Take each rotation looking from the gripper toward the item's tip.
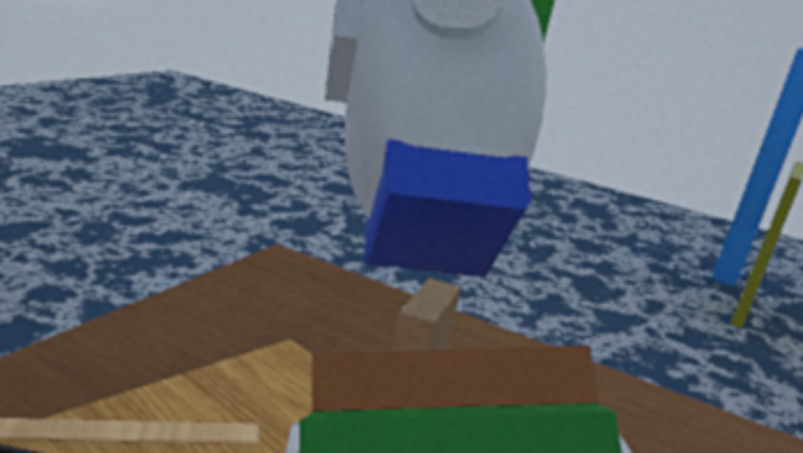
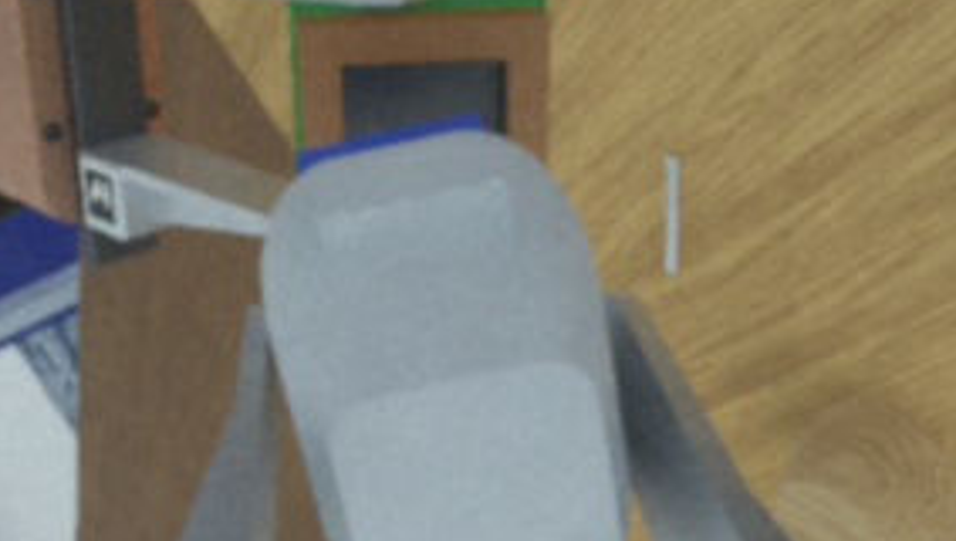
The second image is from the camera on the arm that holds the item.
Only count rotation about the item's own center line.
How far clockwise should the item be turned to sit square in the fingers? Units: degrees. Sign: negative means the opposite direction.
10
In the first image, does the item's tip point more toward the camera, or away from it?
Toward
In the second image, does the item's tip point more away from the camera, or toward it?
Away
